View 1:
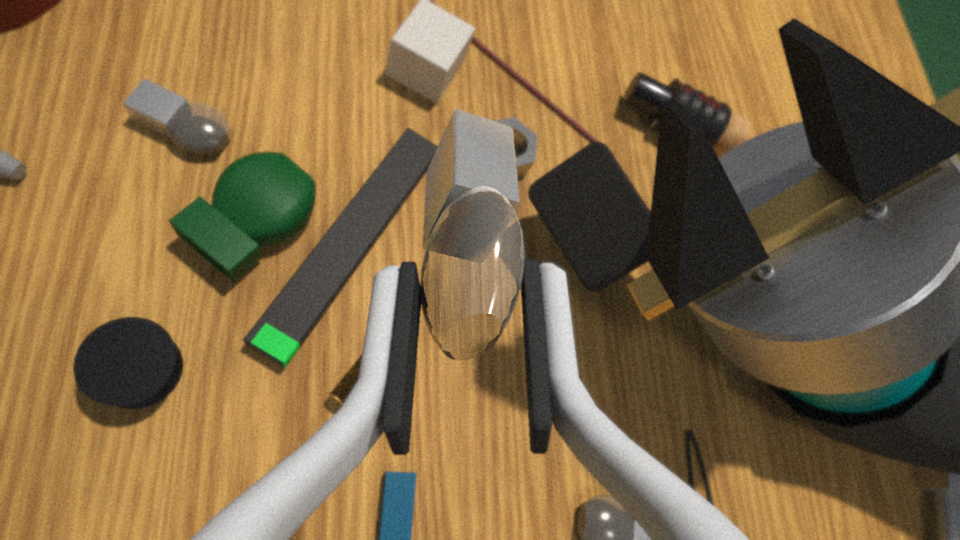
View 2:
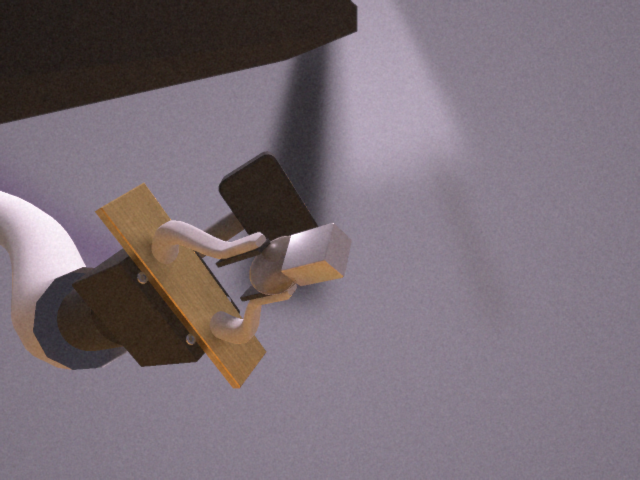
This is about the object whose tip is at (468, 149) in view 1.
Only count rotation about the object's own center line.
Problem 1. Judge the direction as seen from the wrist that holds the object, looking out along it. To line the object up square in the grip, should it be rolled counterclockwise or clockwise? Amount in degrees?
Counterclockwise, 23.9°

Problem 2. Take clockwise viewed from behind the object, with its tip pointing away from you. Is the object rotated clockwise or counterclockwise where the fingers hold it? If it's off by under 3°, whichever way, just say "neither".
Clockwise

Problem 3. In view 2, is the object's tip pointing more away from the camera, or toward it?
Toward

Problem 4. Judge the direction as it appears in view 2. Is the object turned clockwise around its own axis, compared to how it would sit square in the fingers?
No
